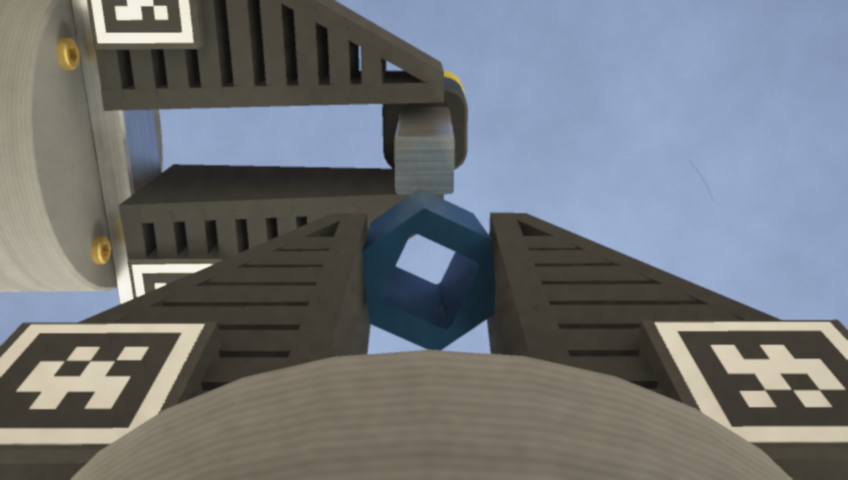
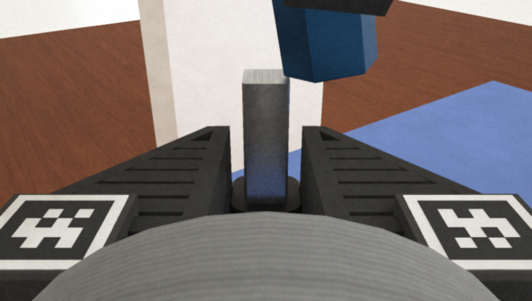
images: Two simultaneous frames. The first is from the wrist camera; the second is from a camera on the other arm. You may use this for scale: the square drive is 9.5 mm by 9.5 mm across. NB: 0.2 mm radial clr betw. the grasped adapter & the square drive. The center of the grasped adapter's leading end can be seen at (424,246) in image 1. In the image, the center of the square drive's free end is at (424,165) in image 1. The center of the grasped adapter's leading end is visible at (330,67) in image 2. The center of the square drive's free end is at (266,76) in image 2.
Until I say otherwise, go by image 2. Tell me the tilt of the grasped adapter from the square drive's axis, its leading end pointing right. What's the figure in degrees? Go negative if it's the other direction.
10.0

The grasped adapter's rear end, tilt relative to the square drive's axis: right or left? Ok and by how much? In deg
10.0° left

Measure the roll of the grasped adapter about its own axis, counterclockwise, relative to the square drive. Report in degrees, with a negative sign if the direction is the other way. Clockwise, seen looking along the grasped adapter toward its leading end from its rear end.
-25.7

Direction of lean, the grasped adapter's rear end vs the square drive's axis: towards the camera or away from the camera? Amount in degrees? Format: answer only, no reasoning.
1.3° away

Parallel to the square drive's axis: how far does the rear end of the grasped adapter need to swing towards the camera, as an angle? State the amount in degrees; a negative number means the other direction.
1.3

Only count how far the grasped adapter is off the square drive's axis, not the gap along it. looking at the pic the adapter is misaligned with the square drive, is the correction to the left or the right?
to the left

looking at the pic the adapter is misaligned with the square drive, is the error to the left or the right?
to the right
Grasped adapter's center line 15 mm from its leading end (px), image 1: (427,265)
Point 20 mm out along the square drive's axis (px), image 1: (423,201)
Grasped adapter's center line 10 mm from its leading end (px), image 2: (325,17)
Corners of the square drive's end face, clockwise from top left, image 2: (243,69), (288,69), (290,83), (241,83)
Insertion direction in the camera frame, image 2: [0.00, 0.89, 0.46]
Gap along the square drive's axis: 0.2 cm
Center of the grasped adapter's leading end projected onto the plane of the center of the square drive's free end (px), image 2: (330,76)
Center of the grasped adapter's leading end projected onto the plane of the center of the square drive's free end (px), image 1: (424,242)
